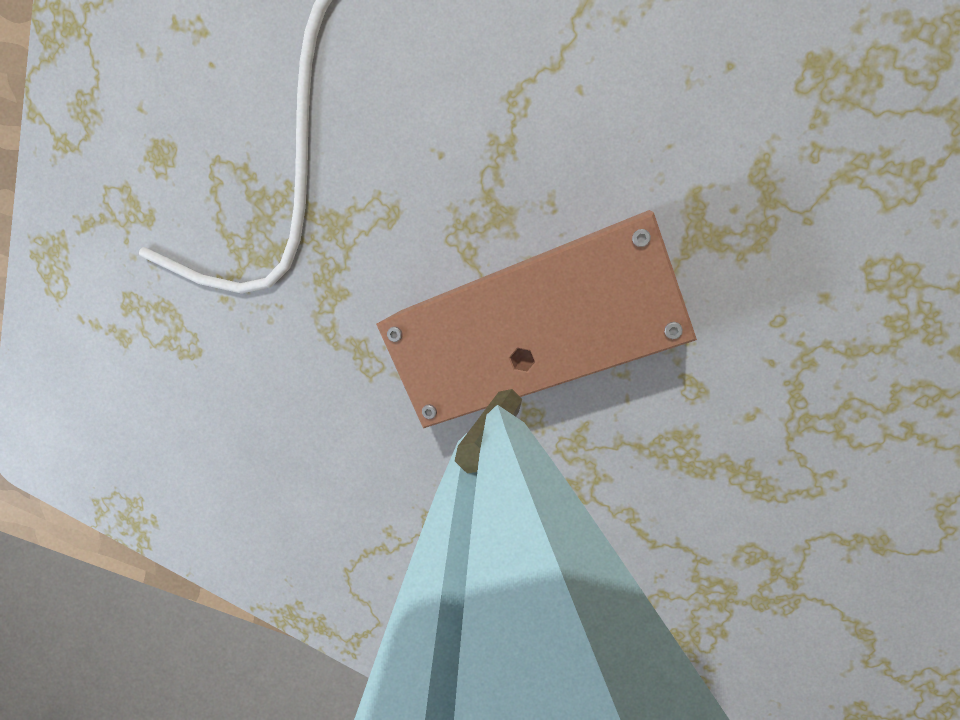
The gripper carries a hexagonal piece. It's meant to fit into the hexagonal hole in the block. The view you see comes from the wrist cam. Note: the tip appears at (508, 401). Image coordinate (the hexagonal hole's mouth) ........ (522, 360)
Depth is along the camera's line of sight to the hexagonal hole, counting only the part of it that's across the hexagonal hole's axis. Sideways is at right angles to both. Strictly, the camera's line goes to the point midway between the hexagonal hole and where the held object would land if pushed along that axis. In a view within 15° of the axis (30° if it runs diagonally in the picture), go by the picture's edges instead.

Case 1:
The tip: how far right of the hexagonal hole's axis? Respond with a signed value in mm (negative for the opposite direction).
2.1

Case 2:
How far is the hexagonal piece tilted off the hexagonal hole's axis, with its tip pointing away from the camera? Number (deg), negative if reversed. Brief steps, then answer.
Tip at (508, 401)
30 mm back along its center line: (472, 455)
If it were straight, that would be at (482, 453)
The difference has a component of 7.1 px away from the camera
At about 4.45 px/mm, that's 7.1 / 4.45 = 1.6 mm
Its back end leans asin(1.6 / 30) = 3° that way, so its tip points toward the camera
=> -3

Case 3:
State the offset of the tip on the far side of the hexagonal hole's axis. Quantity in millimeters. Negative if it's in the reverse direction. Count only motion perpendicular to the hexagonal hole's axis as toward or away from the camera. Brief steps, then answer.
Tip at (508, 401), hexagonal hole at (522, 360)
Gap along the axis ≈ 45.8 mm
Pushed straight in, it lands at (533, 353)
Its miss has a component of 11.5 px toward the camera
Scale that way ≈ 2.95 px/mm
Offset = 11.5 / 2.95 = 3.9 mm
=> -3.9

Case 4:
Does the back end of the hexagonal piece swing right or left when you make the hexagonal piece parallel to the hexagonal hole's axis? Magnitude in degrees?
3° right
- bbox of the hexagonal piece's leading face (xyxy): [495, 389, 521, 414]
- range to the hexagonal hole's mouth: 18.6 cm
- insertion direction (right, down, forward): [0.23, -0.28, 0.93]
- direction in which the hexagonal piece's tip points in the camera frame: [0.29, -0.30, 0.91]
